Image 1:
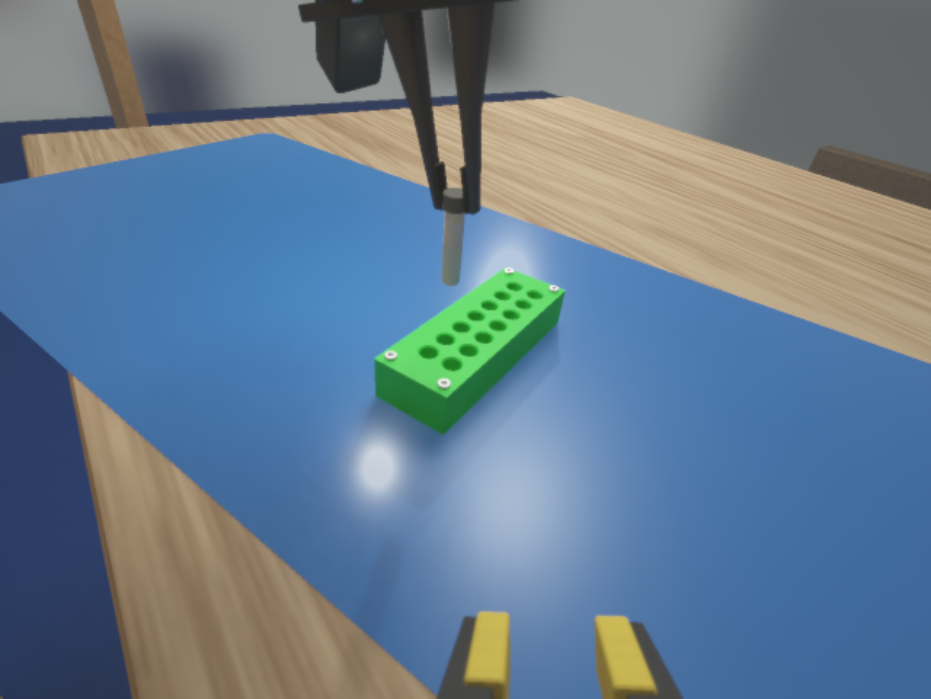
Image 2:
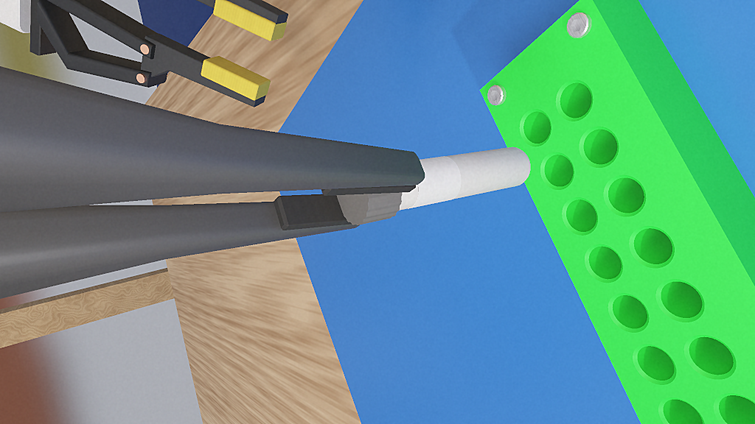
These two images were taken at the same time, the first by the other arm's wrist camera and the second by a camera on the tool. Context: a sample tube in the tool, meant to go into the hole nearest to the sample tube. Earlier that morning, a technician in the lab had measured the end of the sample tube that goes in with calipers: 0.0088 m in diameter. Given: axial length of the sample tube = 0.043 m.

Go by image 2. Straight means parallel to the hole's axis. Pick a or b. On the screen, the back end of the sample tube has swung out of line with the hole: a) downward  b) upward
b
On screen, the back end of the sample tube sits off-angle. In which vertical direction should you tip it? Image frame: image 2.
Down
